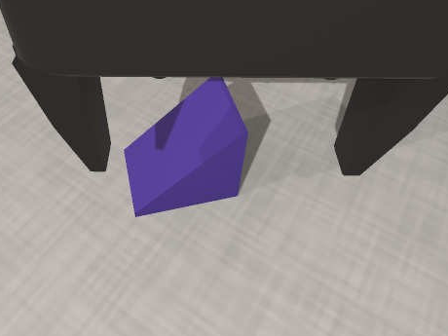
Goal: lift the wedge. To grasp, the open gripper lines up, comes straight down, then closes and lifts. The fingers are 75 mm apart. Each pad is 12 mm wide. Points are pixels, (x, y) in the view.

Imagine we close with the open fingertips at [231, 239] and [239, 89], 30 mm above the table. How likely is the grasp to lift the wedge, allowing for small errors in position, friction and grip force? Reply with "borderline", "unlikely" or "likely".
unlikely
